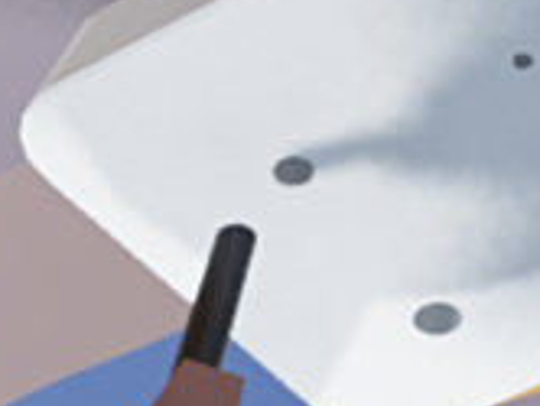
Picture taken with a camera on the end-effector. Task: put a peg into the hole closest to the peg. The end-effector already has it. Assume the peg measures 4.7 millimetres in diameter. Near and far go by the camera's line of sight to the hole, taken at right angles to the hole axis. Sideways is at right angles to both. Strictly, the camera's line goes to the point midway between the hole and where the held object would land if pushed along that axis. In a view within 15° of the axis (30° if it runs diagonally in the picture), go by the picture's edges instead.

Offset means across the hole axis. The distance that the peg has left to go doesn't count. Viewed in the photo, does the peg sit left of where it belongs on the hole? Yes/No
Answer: Yes
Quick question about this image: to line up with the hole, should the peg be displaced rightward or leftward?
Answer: It should be displaced rightward.
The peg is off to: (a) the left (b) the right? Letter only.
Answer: a
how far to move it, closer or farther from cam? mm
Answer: closer, 1.8 mm
